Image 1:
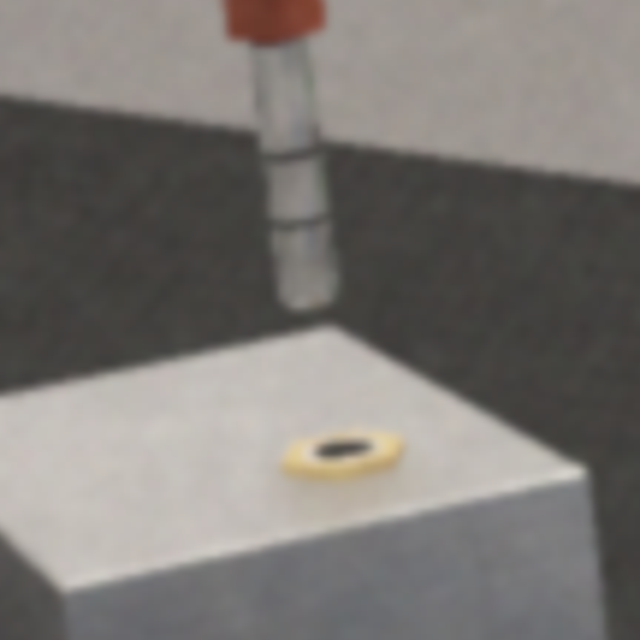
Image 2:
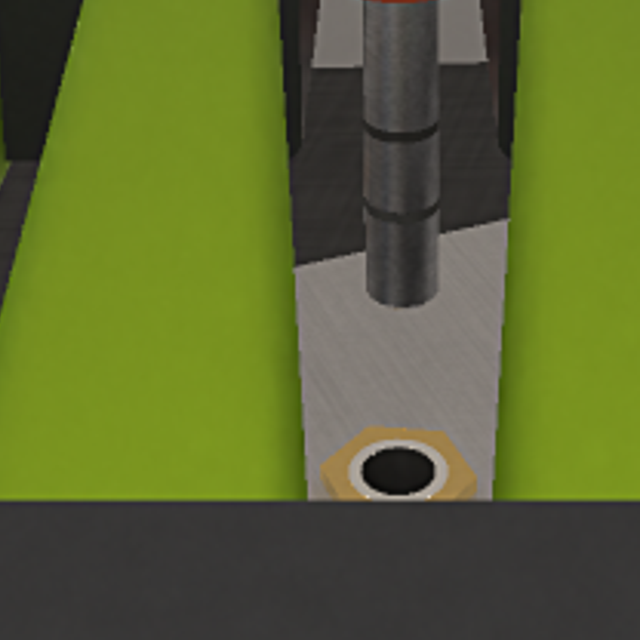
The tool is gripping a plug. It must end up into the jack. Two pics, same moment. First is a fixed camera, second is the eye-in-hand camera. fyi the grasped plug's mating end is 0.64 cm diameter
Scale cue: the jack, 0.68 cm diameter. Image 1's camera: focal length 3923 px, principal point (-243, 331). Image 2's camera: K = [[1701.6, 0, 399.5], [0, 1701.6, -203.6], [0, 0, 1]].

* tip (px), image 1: (309, 302)
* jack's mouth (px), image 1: (342, 449)
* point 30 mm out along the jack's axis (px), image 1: (309, 182)
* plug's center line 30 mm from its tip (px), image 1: (277, 31)
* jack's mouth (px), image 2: (398, 471)
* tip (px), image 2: (402, 296)
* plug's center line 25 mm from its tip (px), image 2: (401, 33)
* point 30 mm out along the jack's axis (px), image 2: (397, 168)
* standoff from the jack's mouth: 16.7 mm
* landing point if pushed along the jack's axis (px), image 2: (402, 459)
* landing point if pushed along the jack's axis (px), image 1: (328, 449)

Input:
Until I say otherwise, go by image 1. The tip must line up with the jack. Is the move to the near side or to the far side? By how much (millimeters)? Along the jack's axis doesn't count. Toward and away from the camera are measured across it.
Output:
near side, 0.5 mm

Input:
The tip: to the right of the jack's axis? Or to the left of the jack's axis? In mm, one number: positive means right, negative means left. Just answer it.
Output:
-1.5
